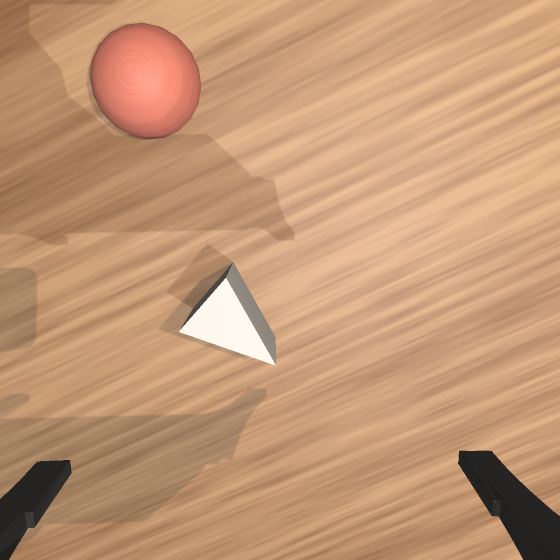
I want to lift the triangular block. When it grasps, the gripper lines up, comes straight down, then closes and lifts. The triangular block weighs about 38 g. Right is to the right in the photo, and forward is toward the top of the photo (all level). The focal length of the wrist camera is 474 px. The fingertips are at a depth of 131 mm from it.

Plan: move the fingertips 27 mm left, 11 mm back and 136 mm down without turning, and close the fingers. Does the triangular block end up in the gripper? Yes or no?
Yes

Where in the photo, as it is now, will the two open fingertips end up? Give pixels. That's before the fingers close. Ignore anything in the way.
(126, 338) and (317, 334)

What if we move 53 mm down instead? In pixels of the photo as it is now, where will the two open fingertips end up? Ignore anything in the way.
(129, 383) and (405, 377)
